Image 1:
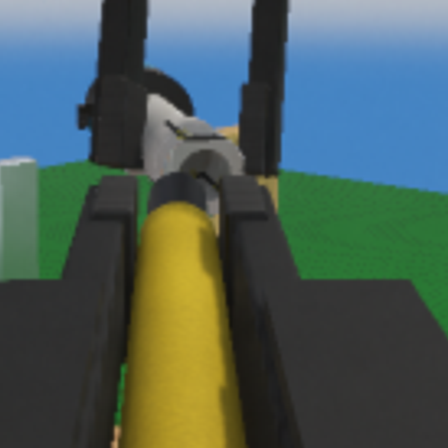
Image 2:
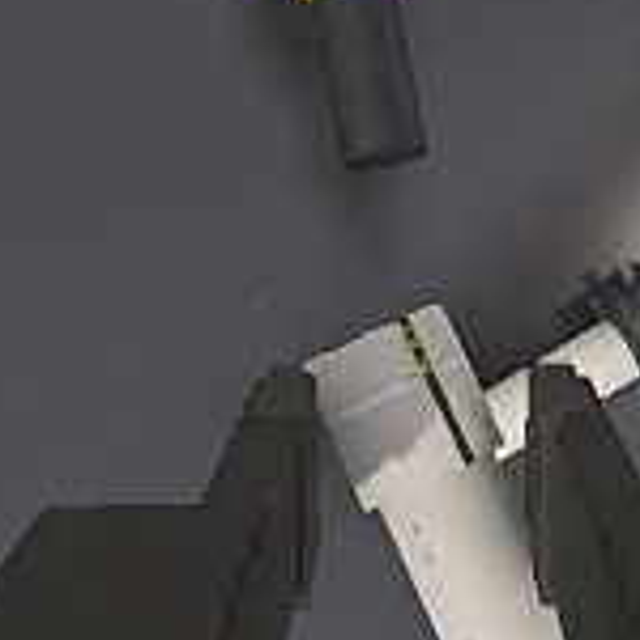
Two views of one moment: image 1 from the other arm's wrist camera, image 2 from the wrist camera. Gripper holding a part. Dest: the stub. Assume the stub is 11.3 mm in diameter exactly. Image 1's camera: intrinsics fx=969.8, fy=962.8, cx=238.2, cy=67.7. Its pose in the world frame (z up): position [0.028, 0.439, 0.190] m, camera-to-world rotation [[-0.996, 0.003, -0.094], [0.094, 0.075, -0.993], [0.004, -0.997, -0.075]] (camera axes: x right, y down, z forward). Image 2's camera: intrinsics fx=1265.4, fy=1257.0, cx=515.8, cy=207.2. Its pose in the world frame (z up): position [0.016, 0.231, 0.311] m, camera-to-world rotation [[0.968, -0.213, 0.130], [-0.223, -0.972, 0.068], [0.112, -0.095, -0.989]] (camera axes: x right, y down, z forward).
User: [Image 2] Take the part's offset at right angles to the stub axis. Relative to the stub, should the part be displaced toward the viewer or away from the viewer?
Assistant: Toward the viewer
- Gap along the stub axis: 21.9 mm
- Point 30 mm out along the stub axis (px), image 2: [432, 389]
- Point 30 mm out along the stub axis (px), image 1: [176, 161]
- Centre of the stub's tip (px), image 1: [177, 199]
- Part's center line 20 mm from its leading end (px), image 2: [438, 482]
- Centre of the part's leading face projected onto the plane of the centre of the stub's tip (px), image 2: [338, 169]
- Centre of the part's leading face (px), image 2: [371, 336]
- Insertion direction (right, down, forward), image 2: [-0.21, -0.97, 0.15]
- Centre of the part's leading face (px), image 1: [204, 176]
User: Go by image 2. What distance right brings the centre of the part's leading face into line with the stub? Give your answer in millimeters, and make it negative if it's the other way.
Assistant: 6.2
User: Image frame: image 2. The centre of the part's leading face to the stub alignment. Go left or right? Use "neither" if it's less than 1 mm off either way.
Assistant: Right
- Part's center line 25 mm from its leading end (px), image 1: [176, 150]
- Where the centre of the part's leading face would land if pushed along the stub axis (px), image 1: [208, 205]
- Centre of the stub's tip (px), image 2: [386, 159]
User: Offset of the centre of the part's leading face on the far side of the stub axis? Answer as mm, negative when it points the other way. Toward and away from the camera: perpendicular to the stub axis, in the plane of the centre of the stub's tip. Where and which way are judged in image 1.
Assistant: 1.7
